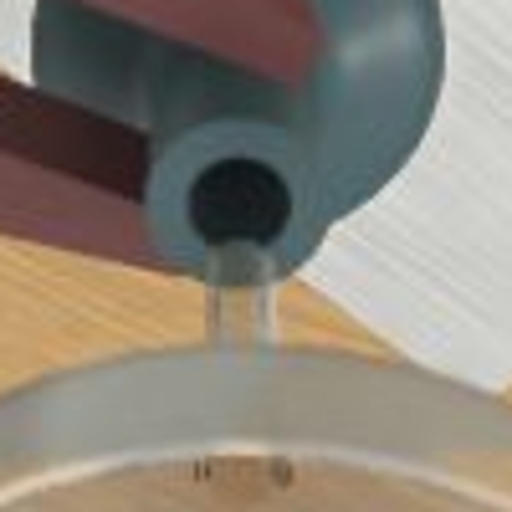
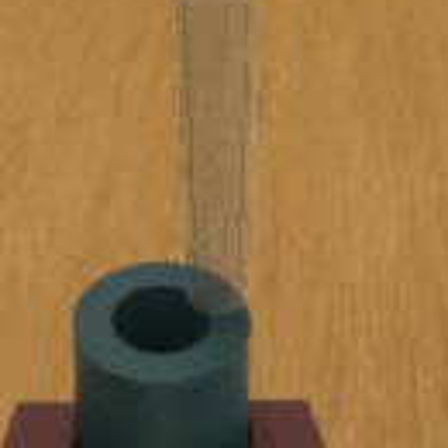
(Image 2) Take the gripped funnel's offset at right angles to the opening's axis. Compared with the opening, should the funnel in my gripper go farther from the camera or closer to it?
It should go closer to the camera.

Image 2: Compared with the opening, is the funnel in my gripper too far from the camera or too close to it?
It's too far from the camera.

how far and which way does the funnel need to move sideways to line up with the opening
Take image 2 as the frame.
4.9 mm left

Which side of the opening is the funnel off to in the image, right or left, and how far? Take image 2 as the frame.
Right, 4.9 mm
